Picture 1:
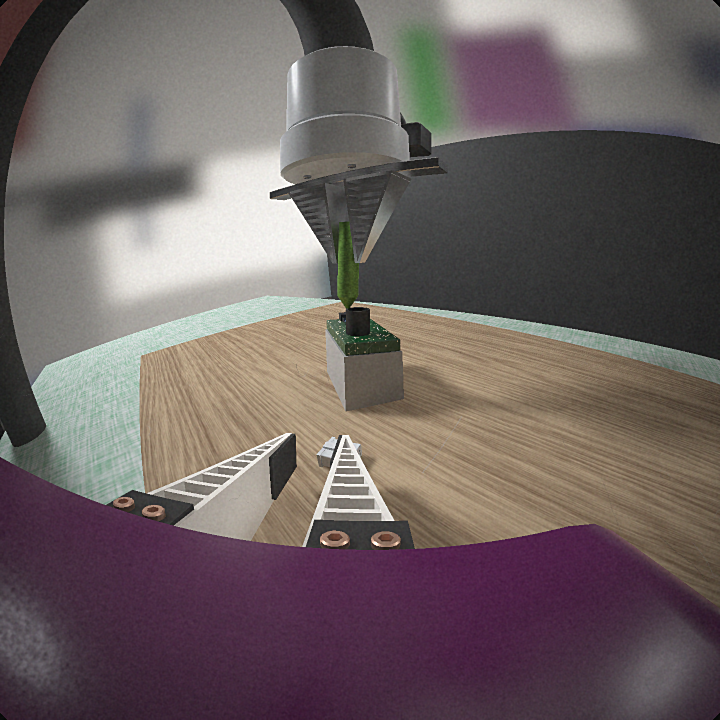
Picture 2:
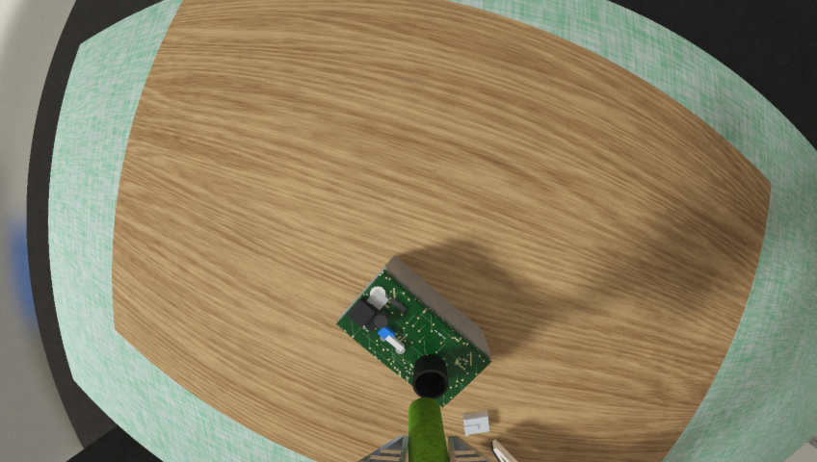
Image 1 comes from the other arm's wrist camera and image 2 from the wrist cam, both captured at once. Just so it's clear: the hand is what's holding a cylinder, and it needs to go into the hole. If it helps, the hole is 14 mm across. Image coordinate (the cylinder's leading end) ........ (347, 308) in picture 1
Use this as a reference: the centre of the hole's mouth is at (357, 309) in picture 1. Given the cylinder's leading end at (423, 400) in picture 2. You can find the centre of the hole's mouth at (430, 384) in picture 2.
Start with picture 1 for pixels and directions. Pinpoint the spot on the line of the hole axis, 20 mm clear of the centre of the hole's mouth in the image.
(357, 279)
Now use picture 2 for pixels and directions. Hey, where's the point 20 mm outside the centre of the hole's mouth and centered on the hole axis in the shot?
(431, 408)
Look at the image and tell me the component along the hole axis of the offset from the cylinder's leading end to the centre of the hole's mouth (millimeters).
2
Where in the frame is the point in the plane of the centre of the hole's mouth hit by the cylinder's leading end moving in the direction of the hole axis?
(423, 398)
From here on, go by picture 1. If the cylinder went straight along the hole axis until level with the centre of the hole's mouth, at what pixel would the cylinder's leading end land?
(347, 310)
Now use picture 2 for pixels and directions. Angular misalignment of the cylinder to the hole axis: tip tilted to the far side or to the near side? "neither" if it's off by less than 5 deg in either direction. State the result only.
neither
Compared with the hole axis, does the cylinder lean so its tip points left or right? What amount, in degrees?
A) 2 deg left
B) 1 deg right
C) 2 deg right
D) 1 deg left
A
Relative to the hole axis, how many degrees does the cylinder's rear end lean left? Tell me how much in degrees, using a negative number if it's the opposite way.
-2
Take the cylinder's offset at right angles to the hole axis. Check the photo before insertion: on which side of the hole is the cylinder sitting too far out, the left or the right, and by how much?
The left, 3 mm
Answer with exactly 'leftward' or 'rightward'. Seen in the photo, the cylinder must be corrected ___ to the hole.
rightward
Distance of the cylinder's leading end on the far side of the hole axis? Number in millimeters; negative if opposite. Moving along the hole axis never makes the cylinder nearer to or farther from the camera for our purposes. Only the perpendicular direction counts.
8
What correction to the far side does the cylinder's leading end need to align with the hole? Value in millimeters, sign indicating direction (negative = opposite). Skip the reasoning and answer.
-8
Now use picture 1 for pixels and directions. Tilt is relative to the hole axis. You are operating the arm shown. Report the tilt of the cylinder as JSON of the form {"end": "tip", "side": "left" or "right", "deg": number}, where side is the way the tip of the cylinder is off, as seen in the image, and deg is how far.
{"end": "tip", "side": "left", "deg": 2}
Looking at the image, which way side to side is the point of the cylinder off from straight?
Left
